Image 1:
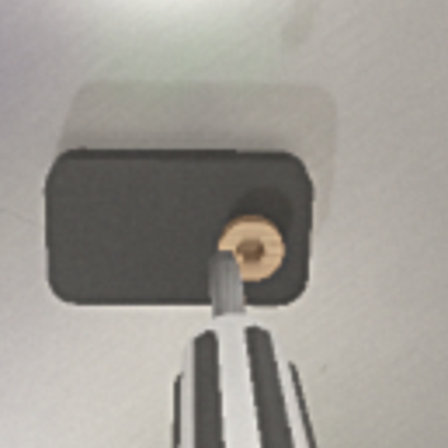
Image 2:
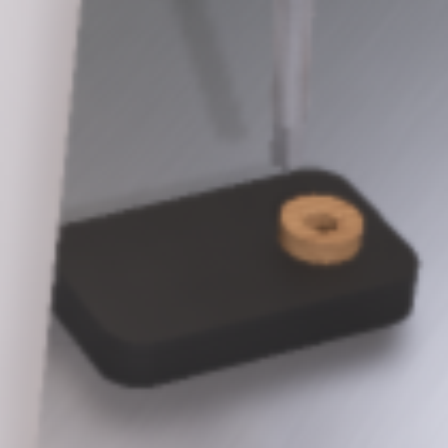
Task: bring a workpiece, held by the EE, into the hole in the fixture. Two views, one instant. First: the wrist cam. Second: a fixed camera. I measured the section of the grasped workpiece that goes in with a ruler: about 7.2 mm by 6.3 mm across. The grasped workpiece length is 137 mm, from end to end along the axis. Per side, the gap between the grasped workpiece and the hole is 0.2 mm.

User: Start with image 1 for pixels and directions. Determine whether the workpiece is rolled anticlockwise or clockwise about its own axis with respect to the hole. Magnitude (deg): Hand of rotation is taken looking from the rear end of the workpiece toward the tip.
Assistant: Hard to tell from this view: somewhere between 25° clockwise and 7° anticlockwise. I'd look again from closer, or from another side.
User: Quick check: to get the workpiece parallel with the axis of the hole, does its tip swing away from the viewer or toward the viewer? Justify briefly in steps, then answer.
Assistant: If it were straight, the workpiece would be seen about 22° from end-on
It's seen about 17° from end-on
Its rear end leans 22 - 17 = 5° toward the viewer, so its tip points away from the viewer
So: Toward
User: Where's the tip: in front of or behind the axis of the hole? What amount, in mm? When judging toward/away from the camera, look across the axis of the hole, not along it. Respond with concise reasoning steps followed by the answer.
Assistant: Image 1: tip at (223, 261), hole at (251, 251)
Image 2: tip at (287, 162), hole at (321, 219)
Let g be the gap along the axis, d the offset away from image 1's camera, and s the offset to the right in image 1
s ≈ -7.3 mm
In image 1 it looks 1.1 mm out along the axis: 0.37 g + 0.93 d + 0.04 s = 1.1
In image 2 it looks 10.0 mm out along the axis: 0.82 g - 0.4 d + 0.41 s = 10.0
Solving: g = 13.9 mm, d = -4.0 mm
So: 4.0 mm in front
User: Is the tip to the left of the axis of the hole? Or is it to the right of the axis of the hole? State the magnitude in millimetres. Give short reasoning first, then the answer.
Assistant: Tip at (223, 261), hole at (251, 251)
Gap along the axis ≈ 13.9 mm
Pushed straight in, it lands at (220, 241)
Its miss has a component of 28.5 px to the left
Scale that way ≈ 3.88 px/mm
Offset = 28.5 / 3.88 = 7.3 mm
So: 7.3 mm left
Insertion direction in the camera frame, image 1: [-0.03, -0.33, 0.95]
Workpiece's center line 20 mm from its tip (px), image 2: (291, 73)
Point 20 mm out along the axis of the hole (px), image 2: (332, 135)
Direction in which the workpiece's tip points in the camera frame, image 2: [0.00, 0.90, 0.43]
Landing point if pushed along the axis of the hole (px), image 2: (280, 220)
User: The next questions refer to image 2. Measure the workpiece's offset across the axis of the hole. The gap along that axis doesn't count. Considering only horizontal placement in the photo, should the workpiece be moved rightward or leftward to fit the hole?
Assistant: It should be moved rightward.
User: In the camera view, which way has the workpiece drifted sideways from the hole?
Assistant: To the left
